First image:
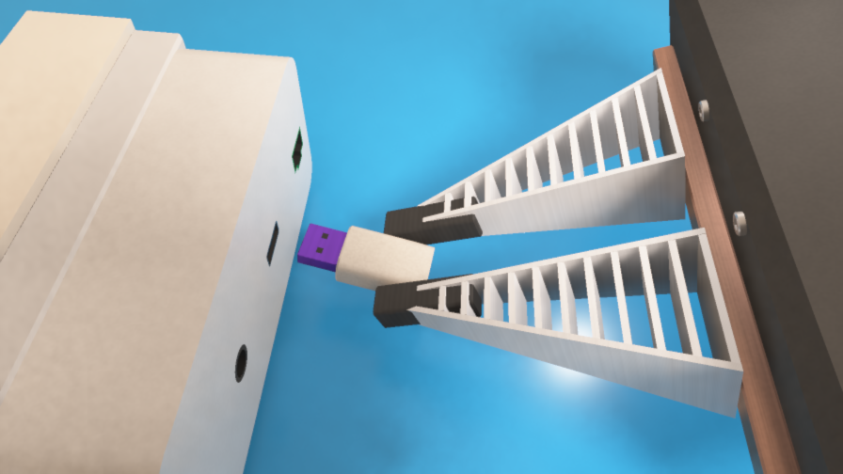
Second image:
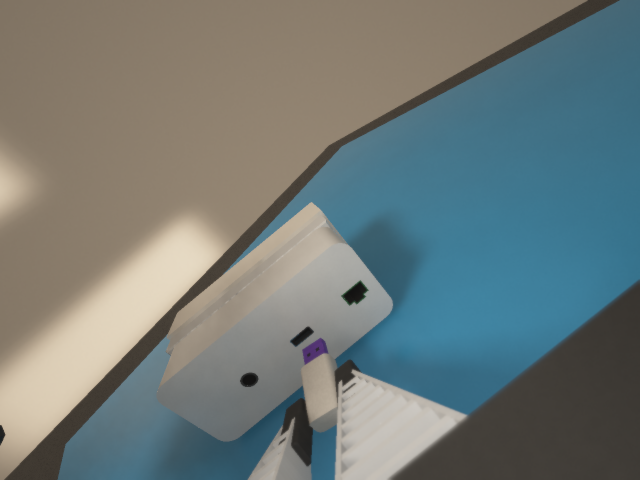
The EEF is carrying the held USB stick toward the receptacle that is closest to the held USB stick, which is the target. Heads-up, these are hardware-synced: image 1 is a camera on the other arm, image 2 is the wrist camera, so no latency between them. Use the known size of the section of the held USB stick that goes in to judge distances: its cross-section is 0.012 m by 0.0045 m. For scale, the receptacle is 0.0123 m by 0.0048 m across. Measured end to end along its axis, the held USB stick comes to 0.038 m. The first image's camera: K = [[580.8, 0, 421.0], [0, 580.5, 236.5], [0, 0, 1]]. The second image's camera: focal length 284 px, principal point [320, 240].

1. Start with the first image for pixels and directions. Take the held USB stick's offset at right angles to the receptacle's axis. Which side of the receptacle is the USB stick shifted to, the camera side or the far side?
The far side, 4.7 mm.

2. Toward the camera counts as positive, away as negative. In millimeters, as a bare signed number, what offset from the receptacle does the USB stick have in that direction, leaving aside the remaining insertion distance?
-4.7

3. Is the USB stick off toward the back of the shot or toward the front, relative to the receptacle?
Toward the back

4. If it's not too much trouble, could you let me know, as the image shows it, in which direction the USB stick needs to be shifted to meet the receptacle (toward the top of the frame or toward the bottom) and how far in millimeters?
Toward the bottom of the frame, 1.0 mm

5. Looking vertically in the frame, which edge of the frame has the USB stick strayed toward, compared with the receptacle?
The top edge

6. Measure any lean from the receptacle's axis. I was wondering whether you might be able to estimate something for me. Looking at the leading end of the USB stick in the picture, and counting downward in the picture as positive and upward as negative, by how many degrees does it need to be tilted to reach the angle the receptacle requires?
+10°

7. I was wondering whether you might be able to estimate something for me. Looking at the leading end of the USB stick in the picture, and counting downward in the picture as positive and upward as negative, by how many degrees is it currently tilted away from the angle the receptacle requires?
-10°
